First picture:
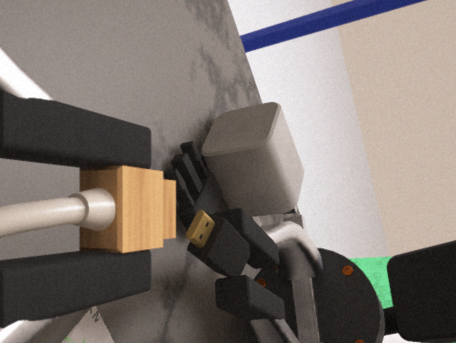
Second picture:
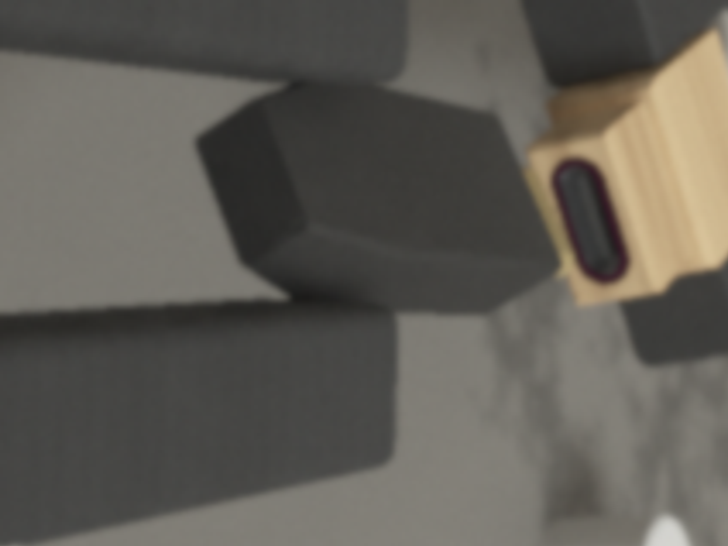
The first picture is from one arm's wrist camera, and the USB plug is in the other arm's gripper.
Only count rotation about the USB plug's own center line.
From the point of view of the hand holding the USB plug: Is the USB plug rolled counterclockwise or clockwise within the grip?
Counterclockwise
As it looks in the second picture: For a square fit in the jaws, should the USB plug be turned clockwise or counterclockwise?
Clockwise
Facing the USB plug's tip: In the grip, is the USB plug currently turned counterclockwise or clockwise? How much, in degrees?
30° clockwise
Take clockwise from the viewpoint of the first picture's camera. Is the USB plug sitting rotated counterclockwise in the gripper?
No
